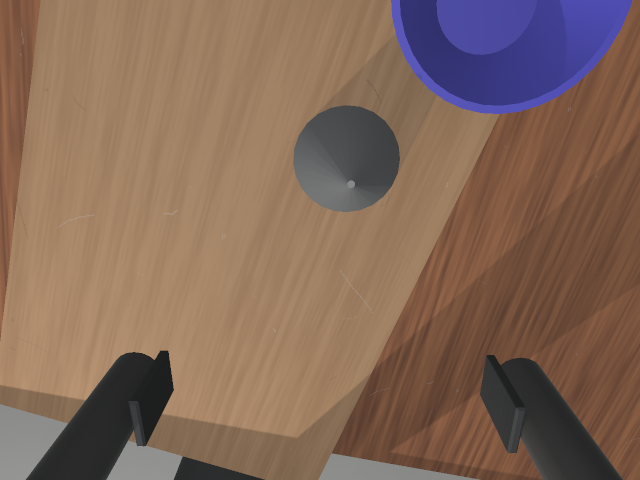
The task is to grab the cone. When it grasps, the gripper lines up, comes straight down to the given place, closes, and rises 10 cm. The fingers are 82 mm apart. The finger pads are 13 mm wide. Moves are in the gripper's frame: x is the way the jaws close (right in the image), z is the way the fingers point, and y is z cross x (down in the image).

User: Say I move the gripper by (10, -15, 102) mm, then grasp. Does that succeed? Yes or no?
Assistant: No

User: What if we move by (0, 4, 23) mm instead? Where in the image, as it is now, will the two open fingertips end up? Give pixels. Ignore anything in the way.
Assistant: (198, 333) and (456, 337)

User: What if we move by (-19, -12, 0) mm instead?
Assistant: (92, 329) and (413, 334)

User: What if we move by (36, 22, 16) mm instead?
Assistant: (308, 396) and (569, 400)

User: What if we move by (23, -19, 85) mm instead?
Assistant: (285, 211) and (475, 213)

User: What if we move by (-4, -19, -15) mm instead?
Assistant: (120, 338) and (499, 343)

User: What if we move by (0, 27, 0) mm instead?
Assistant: (183, 448) and (469, 454)

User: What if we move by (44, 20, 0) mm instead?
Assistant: (336, 431) and (632, 437)
